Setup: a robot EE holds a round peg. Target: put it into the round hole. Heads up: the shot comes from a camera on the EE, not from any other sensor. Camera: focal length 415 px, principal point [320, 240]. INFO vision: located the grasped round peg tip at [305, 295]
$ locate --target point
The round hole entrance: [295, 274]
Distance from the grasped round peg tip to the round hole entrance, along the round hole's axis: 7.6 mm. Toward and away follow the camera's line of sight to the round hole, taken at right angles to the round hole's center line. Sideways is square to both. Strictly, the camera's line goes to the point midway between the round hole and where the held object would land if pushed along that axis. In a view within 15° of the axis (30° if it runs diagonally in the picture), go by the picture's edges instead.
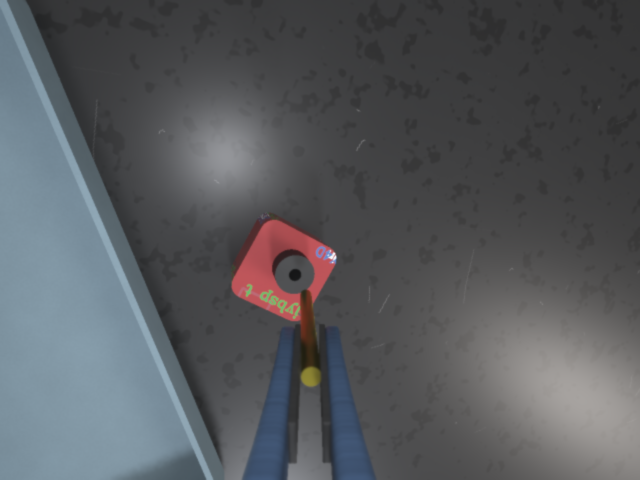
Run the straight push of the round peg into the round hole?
No. Swing the round peg's tail end 6 deg right and 8 deg away from the camera, pivoting on its tip. Shift the round peg 6.2 mm towards the camera. Then guide it straight in.
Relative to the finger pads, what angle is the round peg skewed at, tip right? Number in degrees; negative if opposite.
-2
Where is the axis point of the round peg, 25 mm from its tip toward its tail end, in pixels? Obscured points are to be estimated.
[307, 316]
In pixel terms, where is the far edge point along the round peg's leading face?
[308, 300]
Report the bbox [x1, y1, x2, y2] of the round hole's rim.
[288, 268, 301, 280]
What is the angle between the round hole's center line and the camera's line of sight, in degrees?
18
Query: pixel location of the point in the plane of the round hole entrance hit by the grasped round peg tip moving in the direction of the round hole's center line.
[302, 288]
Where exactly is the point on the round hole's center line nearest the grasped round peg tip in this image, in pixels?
[298, 280]
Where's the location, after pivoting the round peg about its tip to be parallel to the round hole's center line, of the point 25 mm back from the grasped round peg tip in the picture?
[320, 321]
